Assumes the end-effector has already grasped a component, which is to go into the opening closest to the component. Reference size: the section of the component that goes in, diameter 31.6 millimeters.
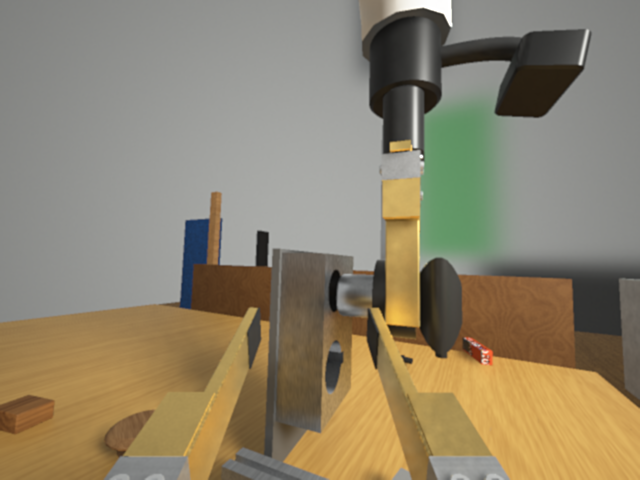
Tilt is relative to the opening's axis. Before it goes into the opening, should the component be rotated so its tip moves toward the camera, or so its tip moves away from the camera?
It should be rotated so its tip moves away from the camera.
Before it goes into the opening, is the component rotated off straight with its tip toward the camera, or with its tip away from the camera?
It's rotated with its tip toward the camera.
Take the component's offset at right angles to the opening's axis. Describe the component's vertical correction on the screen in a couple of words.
Move it up
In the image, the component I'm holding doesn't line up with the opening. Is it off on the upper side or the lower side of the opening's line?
lower
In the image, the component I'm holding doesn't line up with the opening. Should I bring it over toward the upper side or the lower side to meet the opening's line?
upper
